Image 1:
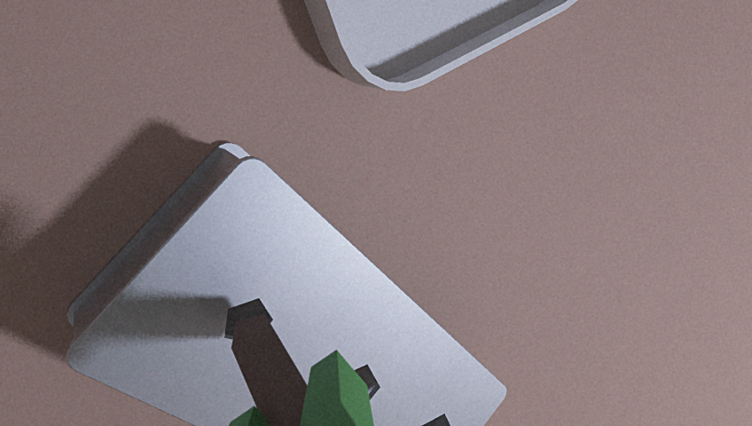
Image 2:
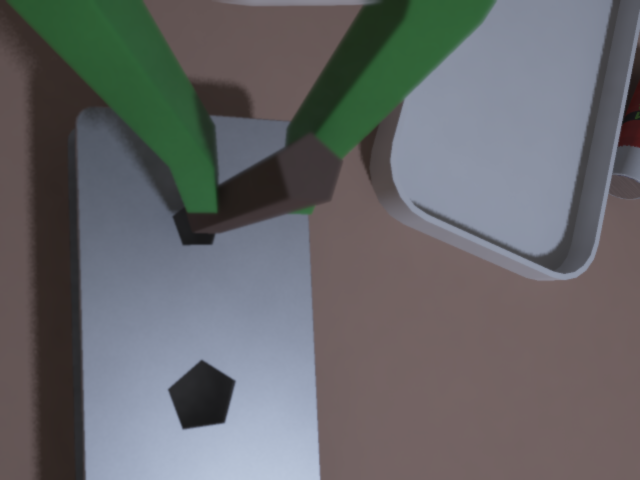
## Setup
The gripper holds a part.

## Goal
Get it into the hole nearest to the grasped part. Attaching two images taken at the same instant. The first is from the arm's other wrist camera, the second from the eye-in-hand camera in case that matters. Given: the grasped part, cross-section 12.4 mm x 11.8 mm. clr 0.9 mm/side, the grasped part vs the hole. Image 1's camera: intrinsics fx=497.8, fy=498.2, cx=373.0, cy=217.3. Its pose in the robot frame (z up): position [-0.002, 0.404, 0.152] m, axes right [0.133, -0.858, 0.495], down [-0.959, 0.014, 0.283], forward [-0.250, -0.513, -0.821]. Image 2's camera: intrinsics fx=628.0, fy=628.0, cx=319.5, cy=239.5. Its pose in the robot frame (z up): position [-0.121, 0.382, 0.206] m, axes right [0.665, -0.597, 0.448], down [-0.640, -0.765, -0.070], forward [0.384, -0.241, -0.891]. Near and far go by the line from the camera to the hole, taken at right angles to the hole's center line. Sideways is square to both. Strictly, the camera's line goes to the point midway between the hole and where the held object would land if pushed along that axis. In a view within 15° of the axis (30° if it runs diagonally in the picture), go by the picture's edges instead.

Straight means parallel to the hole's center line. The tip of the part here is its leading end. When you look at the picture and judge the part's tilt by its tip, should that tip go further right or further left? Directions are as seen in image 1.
The tip should go further left.
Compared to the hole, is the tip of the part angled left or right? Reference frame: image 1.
Right.
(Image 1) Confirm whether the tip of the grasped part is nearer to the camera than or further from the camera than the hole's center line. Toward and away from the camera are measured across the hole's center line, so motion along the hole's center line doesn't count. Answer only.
Nearer
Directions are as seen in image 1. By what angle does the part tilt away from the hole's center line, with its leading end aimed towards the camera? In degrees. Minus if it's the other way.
1.0
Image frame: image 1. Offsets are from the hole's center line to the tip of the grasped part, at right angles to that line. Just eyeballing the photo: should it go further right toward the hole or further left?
It should go further right.
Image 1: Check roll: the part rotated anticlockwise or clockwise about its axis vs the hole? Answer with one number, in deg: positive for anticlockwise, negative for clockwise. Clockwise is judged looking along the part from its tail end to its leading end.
-3.1
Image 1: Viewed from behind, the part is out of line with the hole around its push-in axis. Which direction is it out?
Clockwise
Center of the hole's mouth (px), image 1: x=247, y=321
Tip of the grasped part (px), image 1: x=253, y=334
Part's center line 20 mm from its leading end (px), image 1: x=275, y=378
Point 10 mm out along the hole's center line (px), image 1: x=258, y=338
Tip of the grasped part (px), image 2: x=206, y=214
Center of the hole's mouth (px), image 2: x=197, y=224
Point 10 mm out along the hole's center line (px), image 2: x=206, y=220
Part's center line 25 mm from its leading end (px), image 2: x=230, y=203
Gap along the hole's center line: 9.5 mm
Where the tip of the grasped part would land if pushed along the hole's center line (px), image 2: x=196, y=217
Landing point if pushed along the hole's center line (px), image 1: x=243, y=318
